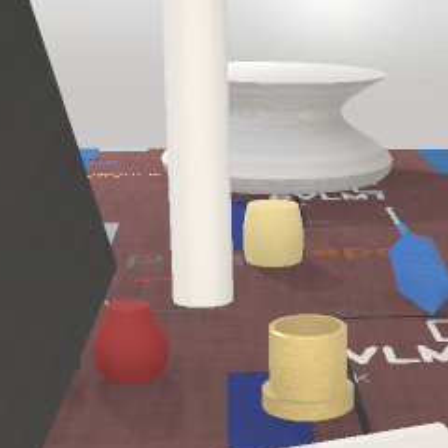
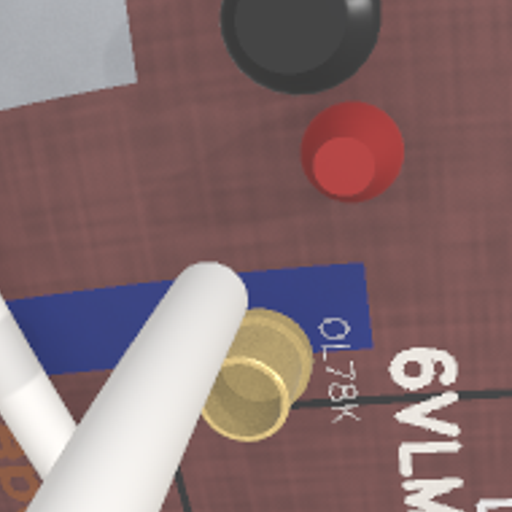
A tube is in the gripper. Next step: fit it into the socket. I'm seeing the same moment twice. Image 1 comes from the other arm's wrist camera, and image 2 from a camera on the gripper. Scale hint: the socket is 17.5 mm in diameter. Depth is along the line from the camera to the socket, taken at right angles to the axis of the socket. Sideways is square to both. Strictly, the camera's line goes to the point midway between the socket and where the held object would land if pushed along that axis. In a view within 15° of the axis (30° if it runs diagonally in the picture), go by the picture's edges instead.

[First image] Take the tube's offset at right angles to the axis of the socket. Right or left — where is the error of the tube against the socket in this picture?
Left

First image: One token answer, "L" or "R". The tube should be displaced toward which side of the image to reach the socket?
R

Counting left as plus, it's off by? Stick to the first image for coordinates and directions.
26.6 mm

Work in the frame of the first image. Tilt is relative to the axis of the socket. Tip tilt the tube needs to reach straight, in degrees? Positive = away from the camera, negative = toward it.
+2°

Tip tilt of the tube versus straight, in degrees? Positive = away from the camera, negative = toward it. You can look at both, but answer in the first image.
-2°
